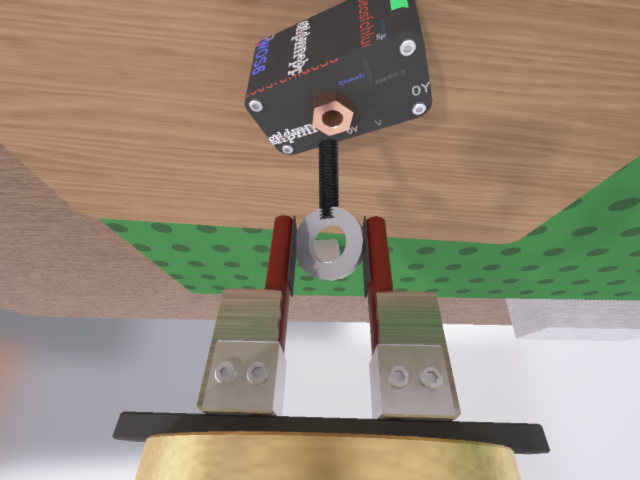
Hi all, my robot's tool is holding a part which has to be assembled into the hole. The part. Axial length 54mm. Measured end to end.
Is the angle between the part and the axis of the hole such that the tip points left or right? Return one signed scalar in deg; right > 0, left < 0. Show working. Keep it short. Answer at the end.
Tip at (328, 142)
50 mm back along its center line: (329, 269)
If it were straight, that would be at (326, 258)
The difference has a component of 3.2 px right
At about 2.92 px/mm, that's 3.2 / 2.92 = 1.1 mm
Its tail end leans asin(1.1 / 50) = 1° that way, so its tip points left
Answer: -1
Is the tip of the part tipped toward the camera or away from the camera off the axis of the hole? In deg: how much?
toward, 17 deg
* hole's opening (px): (332, 119)
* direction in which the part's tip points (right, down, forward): [0.00, -0.98, 0.18]
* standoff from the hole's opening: 11.6 mm
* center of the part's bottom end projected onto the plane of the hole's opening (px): (328, 121)
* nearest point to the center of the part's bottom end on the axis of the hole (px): (332, 140)
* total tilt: 17 deg
